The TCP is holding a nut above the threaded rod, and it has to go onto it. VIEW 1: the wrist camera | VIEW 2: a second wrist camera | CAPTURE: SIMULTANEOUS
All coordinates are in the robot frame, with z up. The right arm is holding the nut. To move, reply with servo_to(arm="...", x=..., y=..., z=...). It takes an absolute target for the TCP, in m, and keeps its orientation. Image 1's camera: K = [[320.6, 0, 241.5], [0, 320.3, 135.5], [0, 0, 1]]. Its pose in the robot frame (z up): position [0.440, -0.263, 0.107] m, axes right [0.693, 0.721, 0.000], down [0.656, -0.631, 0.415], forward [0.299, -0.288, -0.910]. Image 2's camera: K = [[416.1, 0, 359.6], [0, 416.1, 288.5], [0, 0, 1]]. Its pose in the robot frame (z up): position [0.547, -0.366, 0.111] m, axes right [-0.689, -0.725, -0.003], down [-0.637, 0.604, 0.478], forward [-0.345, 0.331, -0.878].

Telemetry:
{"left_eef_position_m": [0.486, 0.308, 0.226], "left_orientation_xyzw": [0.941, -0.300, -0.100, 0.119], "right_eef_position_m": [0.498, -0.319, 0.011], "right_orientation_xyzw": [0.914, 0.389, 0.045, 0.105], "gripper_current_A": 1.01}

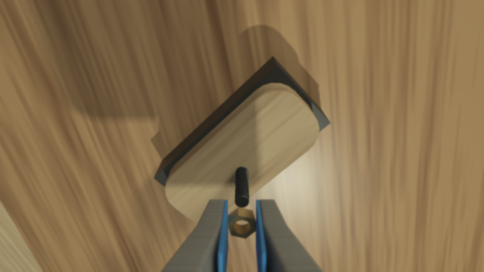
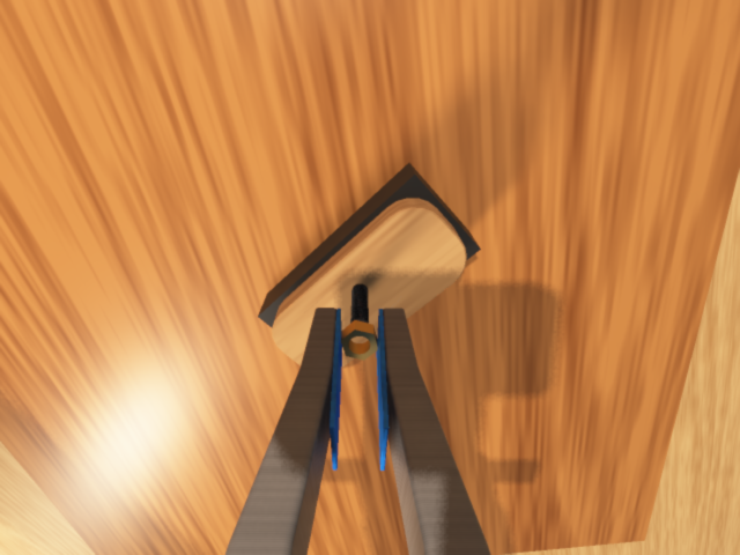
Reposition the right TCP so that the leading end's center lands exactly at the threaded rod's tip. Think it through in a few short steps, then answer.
Now at [0.498, -0.319, 0.011]
Move by [-0.001, 0.001, -0.007]
x: 0.498 - 0.001 = 0.497
y: -0.319 + 0.001 = -0.318
z: 0.011 - 0.007 = 0.004
Answer: servo_to(arm="right", x=0.497, y=-0.318, z=0.004)
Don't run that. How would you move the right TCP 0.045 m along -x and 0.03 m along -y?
servo_to(arm="right", x=0.453, y=-0.349, z=0.011)
